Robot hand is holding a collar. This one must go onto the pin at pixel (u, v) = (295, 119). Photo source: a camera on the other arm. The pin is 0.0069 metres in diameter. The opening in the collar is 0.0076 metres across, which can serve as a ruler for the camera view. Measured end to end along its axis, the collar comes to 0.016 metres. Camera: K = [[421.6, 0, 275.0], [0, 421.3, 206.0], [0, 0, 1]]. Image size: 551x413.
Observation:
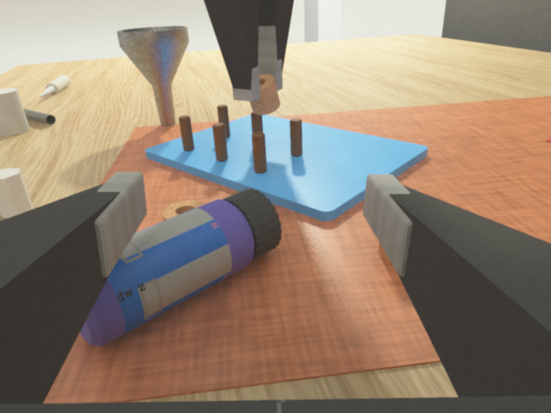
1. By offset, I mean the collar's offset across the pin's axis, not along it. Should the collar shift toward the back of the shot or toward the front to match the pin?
Toward the front
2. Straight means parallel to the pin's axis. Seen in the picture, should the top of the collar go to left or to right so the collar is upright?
right
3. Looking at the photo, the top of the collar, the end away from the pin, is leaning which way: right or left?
left
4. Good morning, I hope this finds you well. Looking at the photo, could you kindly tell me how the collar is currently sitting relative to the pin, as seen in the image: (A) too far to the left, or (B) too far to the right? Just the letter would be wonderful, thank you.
A
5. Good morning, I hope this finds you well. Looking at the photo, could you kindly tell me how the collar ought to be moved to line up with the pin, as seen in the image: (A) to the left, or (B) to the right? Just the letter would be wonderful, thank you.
B
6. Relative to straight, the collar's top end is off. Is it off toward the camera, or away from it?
toward
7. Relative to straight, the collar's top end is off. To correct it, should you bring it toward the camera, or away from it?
away
